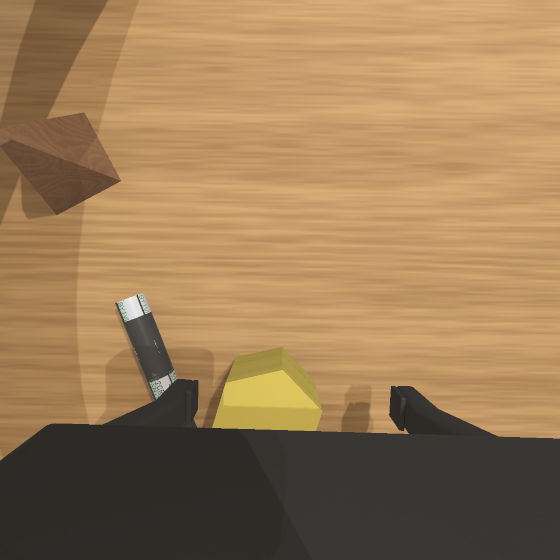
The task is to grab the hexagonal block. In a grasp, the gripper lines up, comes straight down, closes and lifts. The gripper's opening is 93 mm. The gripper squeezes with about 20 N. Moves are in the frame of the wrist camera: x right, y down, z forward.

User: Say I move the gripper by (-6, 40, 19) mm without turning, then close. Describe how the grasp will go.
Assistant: It slips out as the fingers close.

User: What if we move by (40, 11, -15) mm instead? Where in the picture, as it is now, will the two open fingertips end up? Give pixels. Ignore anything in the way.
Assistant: (281, 429) and (490, 436)

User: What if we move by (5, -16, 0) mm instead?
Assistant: (209, 360) and (400, 366)

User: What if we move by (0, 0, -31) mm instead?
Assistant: (180, 420) and (414, 427)

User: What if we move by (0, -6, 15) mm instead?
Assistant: (205, 373) and (380, 379)

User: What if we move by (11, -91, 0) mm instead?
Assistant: (221, 207) and (412, 214)
